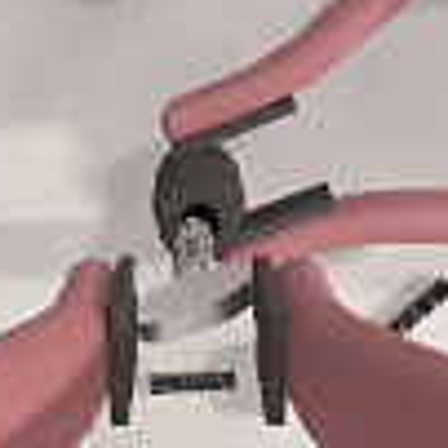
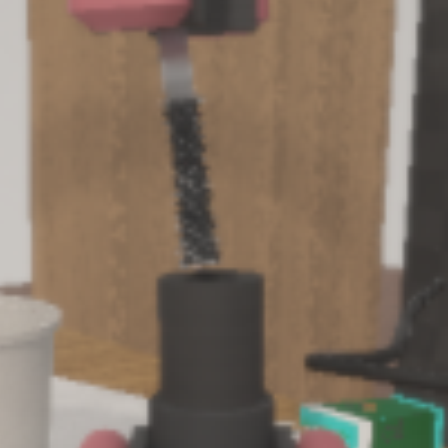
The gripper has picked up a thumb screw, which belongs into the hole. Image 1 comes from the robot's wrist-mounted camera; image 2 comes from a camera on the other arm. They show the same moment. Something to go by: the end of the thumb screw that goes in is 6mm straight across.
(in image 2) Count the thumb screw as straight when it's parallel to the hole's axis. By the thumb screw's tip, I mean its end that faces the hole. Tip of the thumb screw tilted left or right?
Right

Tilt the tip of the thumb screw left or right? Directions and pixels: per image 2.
Left

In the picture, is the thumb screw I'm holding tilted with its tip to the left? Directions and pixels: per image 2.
No

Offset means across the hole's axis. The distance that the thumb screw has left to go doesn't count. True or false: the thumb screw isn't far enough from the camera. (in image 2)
False

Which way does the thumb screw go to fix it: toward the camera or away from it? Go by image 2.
Toward the camera, 1.7 mm.

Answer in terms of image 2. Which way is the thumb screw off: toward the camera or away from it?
Away from the camera, 1.7 mm.

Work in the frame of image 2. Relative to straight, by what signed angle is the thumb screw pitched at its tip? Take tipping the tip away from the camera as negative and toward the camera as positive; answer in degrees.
+2°

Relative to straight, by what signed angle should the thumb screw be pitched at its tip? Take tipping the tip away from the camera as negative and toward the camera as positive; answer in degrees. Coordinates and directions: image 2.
-2°

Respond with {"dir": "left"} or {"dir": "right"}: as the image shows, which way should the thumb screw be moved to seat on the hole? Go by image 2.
{"dir": "right"}

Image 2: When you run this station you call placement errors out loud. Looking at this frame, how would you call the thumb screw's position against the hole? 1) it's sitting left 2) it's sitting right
1

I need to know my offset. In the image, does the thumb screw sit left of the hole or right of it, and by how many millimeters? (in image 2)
Left of it, 1.1 mm
